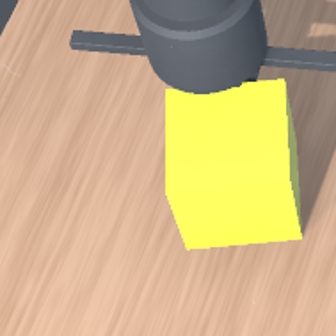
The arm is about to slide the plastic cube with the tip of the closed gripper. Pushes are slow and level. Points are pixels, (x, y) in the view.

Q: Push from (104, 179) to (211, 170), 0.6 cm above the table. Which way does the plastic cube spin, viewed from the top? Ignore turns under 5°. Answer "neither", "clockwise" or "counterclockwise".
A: clockwise

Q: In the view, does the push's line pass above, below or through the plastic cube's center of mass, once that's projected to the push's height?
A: Above it

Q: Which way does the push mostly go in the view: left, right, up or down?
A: right
